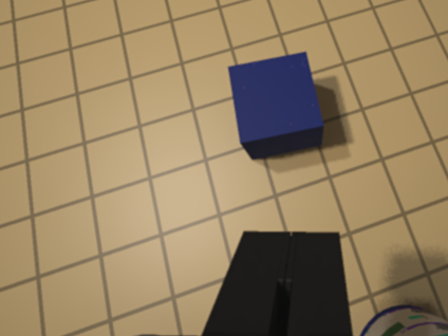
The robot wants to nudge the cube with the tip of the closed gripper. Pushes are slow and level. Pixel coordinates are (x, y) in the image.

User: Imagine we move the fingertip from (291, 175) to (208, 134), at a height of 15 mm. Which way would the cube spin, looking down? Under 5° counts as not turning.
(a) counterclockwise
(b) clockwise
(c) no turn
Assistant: b
